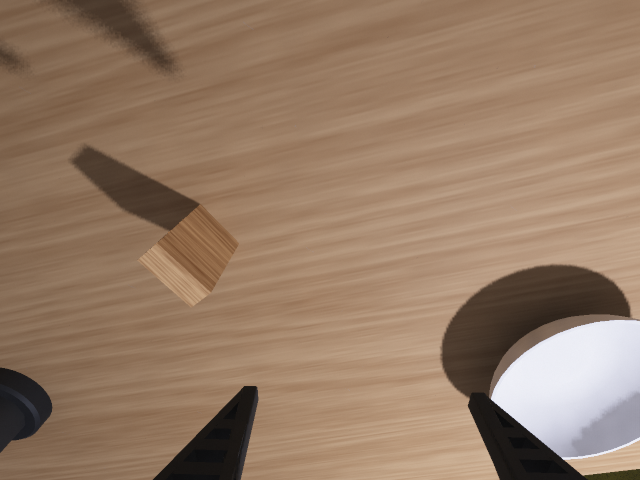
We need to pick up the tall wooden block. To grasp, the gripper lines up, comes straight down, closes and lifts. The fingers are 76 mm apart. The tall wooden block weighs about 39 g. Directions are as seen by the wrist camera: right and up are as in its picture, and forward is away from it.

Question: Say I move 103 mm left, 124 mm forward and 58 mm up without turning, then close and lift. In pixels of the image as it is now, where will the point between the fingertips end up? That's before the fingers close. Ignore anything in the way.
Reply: (200, 238)

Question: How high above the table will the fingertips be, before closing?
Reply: 35 mm

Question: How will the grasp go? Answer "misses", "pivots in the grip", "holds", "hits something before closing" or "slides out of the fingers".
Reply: holds
